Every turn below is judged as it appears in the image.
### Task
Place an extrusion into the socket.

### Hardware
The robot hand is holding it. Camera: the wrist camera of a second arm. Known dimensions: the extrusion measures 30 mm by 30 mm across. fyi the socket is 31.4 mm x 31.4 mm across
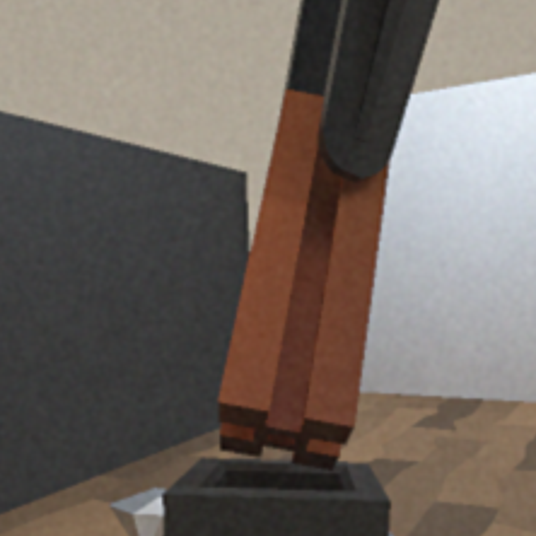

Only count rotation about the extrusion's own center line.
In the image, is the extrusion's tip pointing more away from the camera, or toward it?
Toward

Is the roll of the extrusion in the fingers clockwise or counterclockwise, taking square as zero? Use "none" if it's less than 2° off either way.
Counterclockwise
